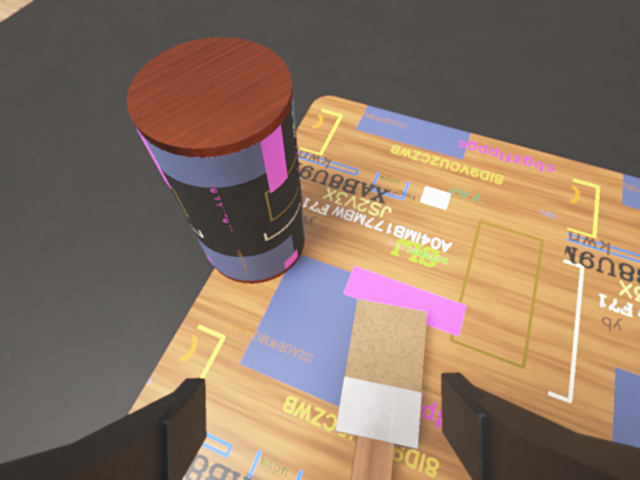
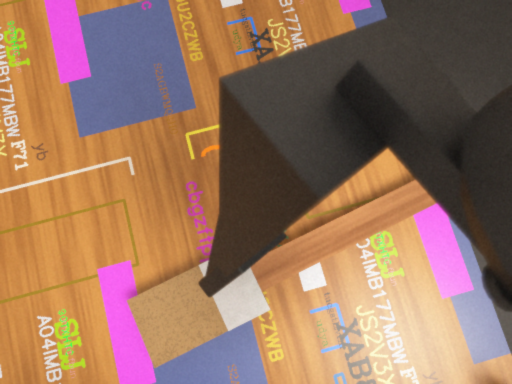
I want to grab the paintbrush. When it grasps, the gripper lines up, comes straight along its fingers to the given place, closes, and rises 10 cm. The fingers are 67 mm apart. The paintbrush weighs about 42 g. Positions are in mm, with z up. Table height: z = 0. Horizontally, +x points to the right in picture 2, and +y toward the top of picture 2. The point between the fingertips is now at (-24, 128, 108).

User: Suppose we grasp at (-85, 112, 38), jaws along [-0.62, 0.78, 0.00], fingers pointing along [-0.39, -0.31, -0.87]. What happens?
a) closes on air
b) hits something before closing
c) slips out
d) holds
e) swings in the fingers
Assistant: a
